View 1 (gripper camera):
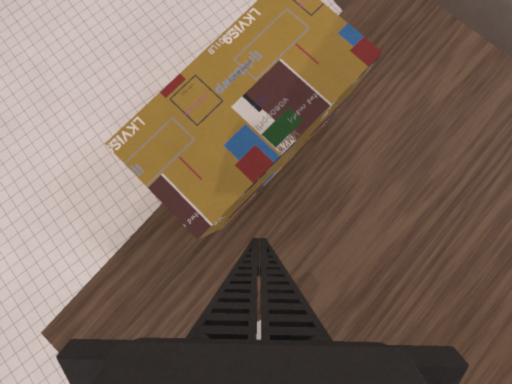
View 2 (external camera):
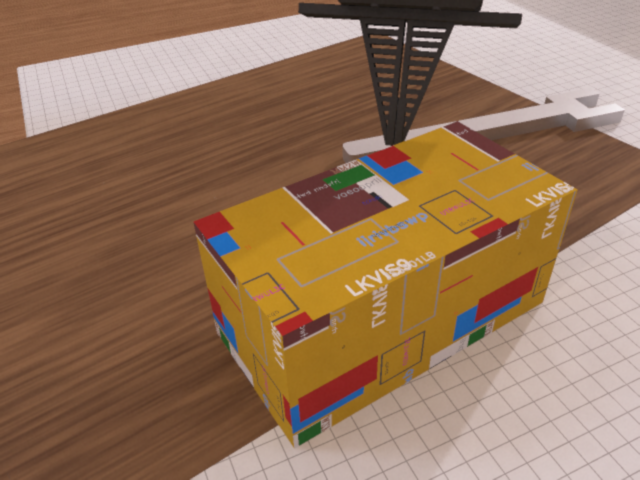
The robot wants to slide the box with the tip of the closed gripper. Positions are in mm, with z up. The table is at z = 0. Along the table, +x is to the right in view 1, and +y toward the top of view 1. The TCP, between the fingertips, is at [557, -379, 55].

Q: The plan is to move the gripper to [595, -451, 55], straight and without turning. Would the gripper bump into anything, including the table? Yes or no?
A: No
